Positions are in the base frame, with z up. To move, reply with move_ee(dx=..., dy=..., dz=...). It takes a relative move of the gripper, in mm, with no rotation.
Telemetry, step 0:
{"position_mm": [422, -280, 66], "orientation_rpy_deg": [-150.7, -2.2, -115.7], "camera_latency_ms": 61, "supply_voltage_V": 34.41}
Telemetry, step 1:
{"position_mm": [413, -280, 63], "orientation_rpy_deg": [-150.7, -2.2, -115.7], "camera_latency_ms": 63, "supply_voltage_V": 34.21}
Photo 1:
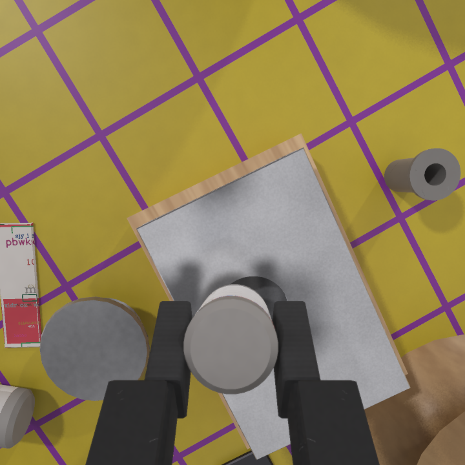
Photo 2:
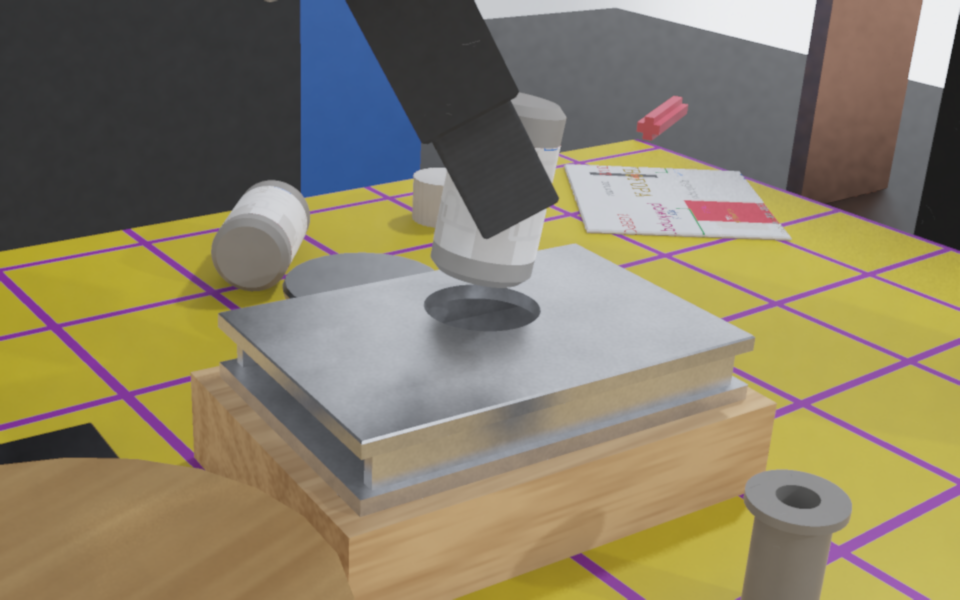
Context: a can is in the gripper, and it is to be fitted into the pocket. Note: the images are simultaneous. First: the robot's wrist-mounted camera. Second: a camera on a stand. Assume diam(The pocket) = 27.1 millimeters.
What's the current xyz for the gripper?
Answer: [413, -280, 63]
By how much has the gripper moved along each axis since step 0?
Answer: [-9, 0, -3]
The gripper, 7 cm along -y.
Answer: move_ee(dx=0, dy=-70, dz=0)
